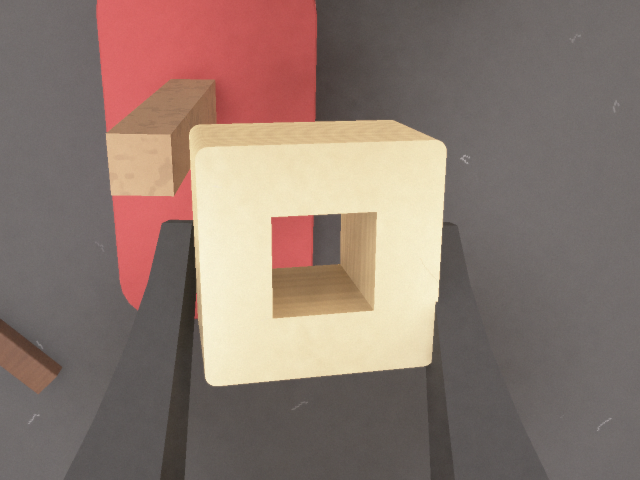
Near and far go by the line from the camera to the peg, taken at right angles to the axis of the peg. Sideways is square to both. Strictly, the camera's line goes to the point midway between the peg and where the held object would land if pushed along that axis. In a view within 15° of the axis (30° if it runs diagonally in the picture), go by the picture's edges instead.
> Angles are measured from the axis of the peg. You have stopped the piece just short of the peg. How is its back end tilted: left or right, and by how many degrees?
Right, 9°

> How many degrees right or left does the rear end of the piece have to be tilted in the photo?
9° left.

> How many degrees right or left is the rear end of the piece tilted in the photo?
9° right.

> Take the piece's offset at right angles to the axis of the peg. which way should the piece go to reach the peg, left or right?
left

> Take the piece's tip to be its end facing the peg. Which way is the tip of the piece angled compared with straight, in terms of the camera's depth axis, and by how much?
Away from the camera, 8°
